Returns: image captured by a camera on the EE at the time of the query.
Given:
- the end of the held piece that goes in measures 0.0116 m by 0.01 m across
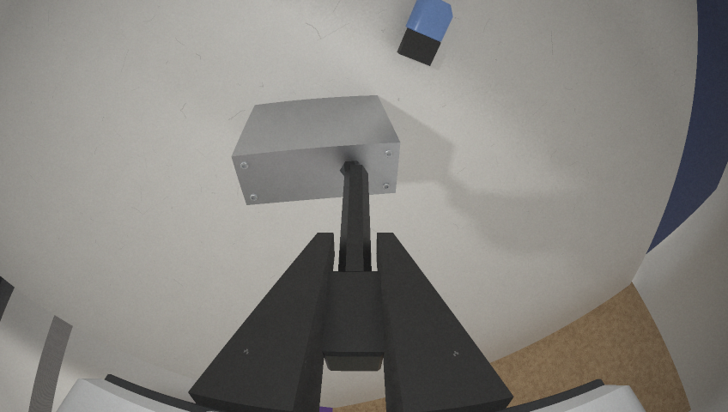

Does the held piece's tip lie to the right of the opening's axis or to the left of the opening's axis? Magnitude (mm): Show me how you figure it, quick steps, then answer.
Tip at (356, 173), opening at (351, 169)
Gap along the axis ≈ 1.8 mm
Pushed straight in, it lands at (355, 171)
Its miss has a component of 4.1 px right
Scale that way ≈ 2.03 px/mm
Offset = 4.1 / 2.03 = 2.0 mm
=> Right, 2.0 mm
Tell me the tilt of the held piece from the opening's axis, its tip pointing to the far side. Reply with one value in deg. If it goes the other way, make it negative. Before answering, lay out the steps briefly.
Tip at (356, 173)
50 mm back along its center line: (355, 253)
If it were straight, that would be at (371, 253)
The difference has a component of 3.0 px to the near side
At about 1.68 px/mm, that's 3.0 / 1.68 = 1.8 mm
Its back end leans asin(1.8 / 50) = 2° that way, so its tip points to the far side
=> +2
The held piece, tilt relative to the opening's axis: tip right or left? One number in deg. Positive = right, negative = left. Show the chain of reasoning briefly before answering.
Tip at (356, 173)
50 mm back along its center line: (355, 253)
If it were straight, that would be at (371, 253)
The difference has a component of 16.3 px left
At about 2.75 px/mm, that's 16.3 / 2.75 = 5.9 mm
Its back end leans asin(5.9 / 50) = 7° that way, so its tip points right
=> +7
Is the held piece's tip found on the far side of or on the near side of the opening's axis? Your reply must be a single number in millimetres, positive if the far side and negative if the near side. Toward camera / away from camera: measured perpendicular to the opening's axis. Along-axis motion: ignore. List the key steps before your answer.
Tip at (356, 173), opening at (351, 169)
Gap along the axis ≈ 1.8 mm
Pushed straight in, it lands at (355, 171)
Its miss has a component of 2.2 px to the far side
Scale that way ≈ 1.64 px/mm
Offset = 2.2 / 1.64 = 1.3 mm
=> +1.3
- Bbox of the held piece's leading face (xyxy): [345, 164, 367, 181]
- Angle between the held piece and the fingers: 19 degrees
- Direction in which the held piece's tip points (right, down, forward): [0.00, -0.67, 0.75]
